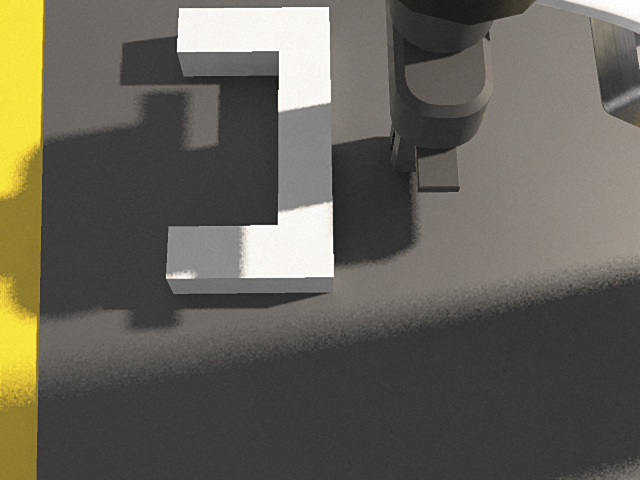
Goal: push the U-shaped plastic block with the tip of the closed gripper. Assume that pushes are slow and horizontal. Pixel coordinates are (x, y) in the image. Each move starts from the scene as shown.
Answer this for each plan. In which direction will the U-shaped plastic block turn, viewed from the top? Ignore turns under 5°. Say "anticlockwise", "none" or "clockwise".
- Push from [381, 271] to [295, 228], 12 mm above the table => clockwise
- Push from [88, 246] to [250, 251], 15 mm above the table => anticlockwise
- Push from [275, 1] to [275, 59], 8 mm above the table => none
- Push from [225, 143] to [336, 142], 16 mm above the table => none
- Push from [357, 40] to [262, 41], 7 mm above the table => anticlockwise
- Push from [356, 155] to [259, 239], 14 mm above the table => clockwise
